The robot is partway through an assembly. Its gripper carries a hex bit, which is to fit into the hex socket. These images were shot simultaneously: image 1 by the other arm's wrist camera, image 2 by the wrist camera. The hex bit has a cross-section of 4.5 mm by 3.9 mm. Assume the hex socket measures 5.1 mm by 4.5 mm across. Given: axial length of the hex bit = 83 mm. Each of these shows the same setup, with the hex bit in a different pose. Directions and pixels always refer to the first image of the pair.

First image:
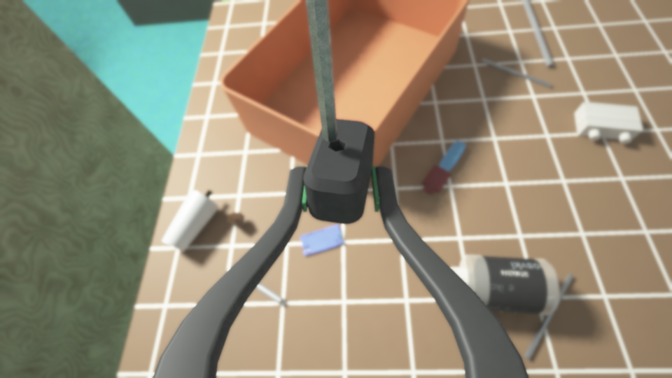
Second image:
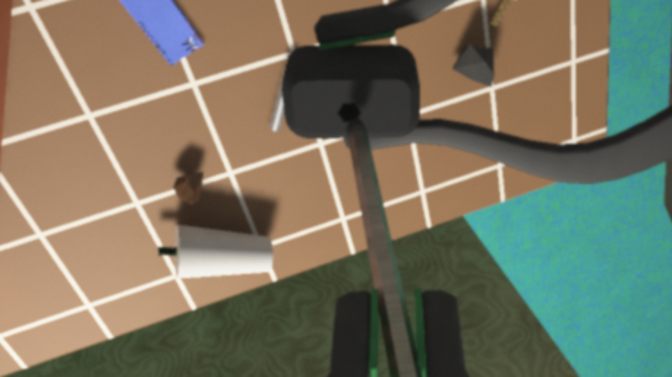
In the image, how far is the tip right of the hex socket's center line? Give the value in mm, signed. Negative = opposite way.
-2.0

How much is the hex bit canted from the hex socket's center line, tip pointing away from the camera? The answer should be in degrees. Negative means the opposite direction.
+5

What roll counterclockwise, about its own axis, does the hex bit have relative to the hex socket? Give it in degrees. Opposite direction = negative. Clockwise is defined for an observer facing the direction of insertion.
+1
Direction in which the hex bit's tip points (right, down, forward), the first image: [0.04, 0.60, 0.80]

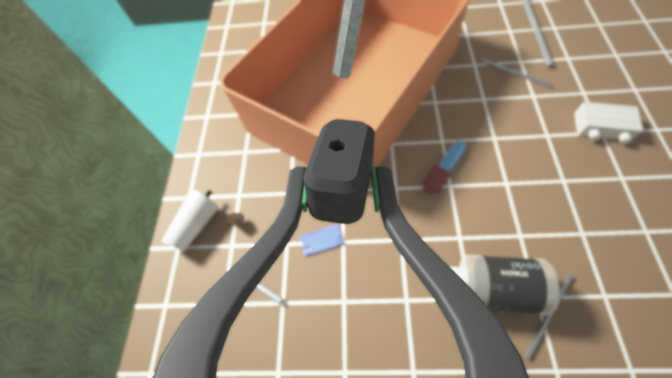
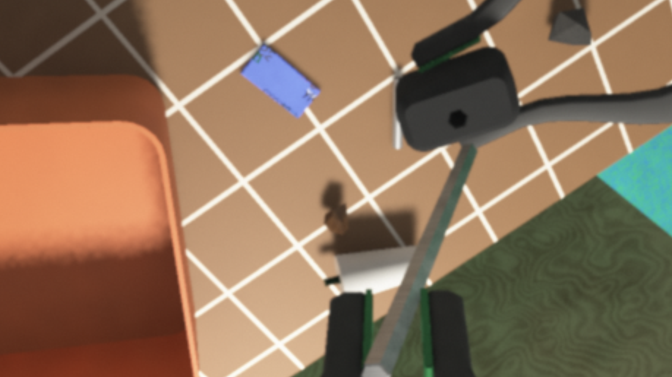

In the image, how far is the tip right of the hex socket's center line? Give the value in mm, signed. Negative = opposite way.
+1.6

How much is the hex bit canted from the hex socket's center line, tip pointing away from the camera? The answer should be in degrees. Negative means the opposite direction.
-10

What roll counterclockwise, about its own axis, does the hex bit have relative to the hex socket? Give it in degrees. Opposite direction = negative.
-5
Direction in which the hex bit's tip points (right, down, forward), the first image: [-0.17, 0.78, 0.61]
